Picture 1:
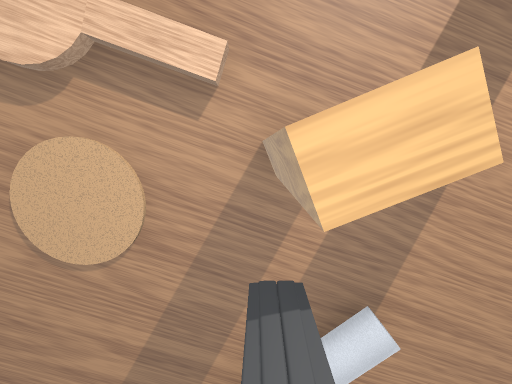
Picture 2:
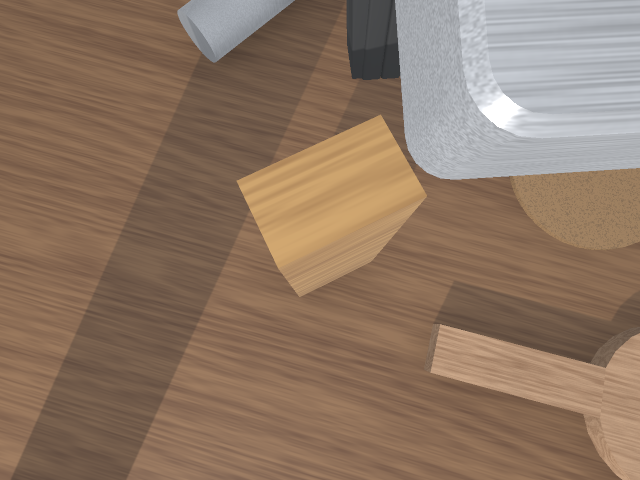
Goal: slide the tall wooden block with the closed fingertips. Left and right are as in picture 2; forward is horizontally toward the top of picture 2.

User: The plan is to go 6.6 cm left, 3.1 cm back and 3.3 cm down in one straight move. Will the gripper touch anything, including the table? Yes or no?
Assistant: No
